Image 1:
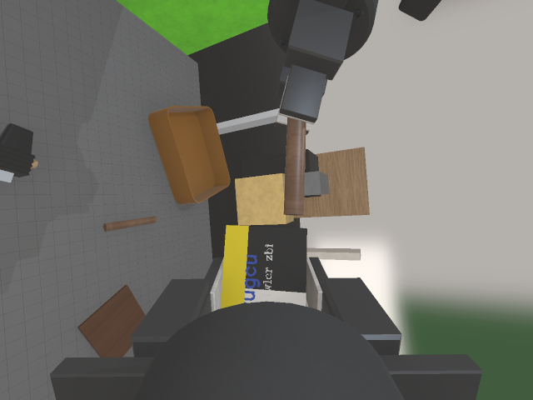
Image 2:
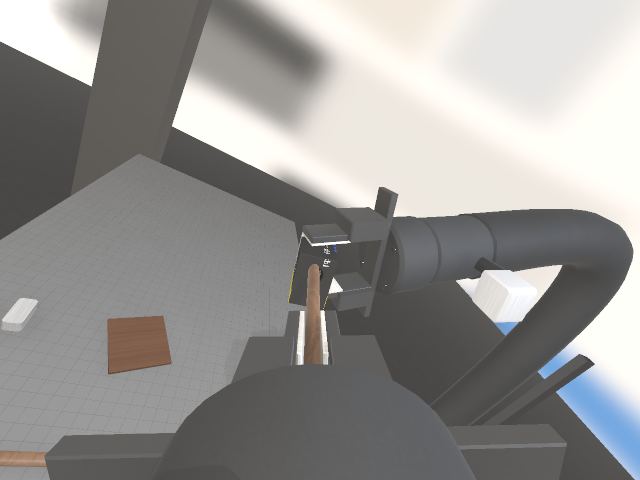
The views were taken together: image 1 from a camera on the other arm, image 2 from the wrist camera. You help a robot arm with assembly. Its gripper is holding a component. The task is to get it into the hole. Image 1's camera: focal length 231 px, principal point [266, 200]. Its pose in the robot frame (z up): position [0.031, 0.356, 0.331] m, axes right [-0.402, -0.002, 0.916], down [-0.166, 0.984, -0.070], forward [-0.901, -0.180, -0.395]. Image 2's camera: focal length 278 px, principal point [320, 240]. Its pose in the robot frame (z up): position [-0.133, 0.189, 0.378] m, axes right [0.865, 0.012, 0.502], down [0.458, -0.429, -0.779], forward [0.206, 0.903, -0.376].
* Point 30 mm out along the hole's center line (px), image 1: [281, 173]
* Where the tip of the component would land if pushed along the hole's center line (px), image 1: [293, 229]
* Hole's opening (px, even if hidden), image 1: [279, 228]
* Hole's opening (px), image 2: [317, 276]
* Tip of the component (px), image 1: [293, 214]
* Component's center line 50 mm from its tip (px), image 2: [312, 323]
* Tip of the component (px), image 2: [313, 271]
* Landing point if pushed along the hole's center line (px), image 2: [313, 265]
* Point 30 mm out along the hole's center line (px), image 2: [317, 302]

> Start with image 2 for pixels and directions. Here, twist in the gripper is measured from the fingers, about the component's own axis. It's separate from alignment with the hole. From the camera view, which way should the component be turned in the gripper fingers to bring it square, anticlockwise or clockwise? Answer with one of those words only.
anticlockwise

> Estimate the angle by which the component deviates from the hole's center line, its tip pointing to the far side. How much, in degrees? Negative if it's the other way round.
0

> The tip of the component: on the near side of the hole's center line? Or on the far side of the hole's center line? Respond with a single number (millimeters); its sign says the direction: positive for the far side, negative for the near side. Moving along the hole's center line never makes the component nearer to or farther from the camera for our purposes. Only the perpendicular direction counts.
-8.2

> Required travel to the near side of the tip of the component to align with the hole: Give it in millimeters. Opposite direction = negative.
-8.2
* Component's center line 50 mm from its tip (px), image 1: [296, 129]
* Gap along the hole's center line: 7.8 mm

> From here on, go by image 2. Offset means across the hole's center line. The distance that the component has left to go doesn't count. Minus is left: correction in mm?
2.3 mm

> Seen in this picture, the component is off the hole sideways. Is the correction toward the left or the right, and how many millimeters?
Toward the right, 2.3 mm
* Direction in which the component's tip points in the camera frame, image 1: [-0.05, 0.99, -0.16]

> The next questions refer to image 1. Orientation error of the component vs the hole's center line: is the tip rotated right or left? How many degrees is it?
0 degrees
